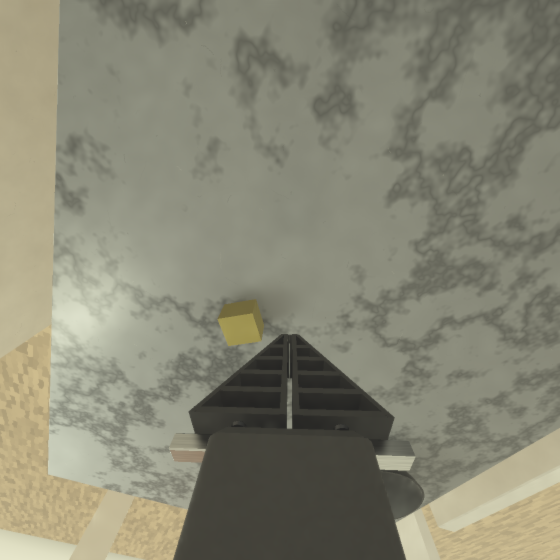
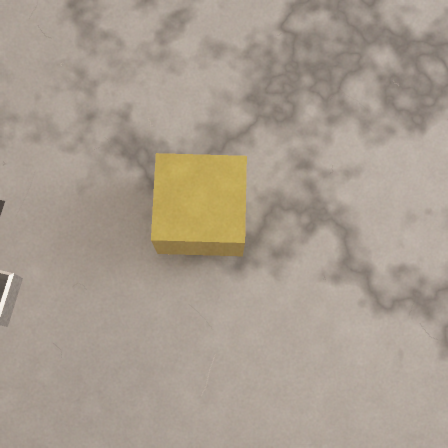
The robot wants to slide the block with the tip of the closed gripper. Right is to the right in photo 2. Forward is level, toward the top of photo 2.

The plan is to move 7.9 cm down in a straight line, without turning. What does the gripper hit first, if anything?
Nothing
